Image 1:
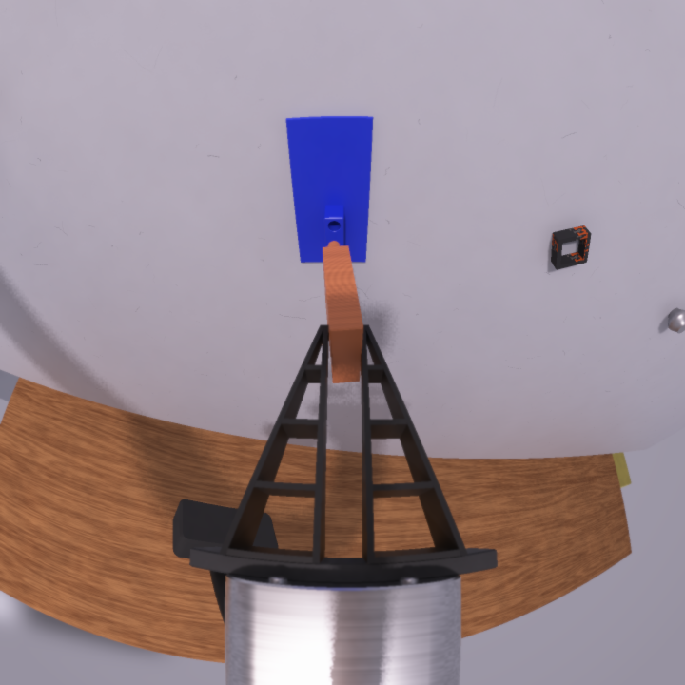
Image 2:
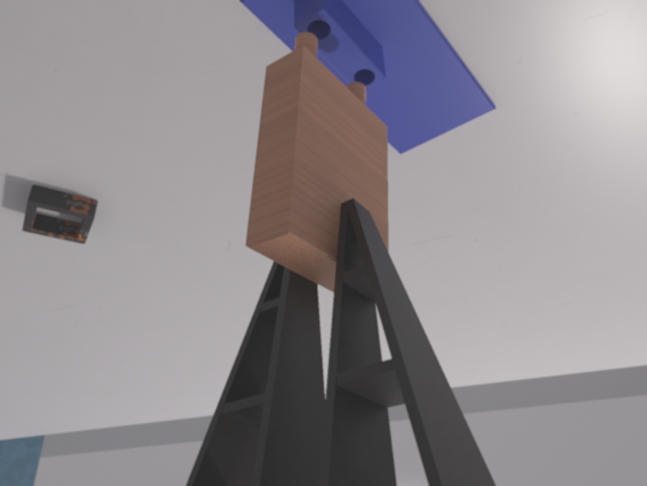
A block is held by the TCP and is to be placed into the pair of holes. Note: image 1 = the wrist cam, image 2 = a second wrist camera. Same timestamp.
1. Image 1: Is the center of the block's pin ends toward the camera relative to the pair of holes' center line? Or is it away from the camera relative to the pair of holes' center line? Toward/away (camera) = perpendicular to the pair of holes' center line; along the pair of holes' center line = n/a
away

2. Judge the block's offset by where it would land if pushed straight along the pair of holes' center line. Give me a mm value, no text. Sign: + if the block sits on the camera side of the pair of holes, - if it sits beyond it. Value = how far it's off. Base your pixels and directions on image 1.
-5

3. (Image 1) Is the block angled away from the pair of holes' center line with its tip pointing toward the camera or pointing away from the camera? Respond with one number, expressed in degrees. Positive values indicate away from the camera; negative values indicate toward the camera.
1

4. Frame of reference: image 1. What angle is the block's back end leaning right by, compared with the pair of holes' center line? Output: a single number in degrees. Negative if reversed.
6

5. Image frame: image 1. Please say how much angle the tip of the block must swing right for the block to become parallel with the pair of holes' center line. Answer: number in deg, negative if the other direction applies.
6

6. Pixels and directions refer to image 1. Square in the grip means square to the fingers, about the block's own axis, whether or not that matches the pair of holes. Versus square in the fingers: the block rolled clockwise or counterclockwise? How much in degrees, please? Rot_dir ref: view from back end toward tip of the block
0°
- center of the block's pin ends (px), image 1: x=334, y=262
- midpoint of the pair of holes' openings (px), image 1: x=334, y=243
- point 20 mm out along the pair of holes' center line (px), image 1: x=333, y=268
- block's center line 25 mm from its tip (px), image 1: x=338, y=297
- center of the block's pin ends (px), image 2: x=332, y=64
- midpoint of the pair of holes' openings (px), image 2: x=342, y=55
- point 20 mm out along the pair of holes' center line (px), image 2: x=346, y=109
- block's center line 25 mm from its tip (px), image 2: x=328, y=143
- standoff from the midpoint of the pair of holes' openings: 8 mm
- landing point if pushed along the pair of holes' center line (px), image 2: x=331, y=42
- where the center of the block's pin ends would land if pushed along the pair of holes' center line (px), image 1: x=334, y=252
